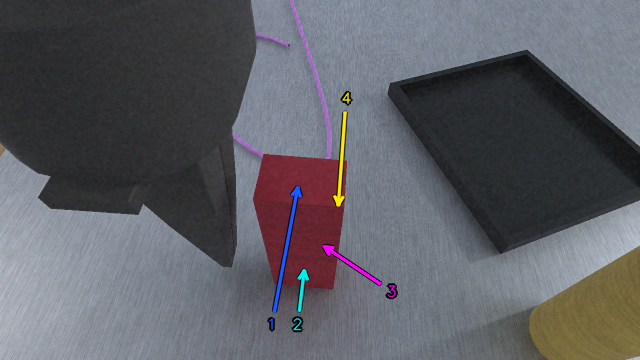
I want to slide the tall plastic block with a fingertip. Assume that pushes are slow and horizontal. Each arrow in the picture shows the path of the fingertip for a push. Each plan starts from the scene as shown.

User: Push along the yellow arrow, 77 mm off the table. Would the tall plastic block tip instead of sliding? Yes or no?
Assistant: Yes

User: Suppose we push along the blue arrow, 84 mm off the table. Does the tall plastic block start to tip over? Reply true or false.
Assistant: true

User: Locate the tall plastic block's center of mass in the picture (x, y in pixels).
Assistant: (304, 233)
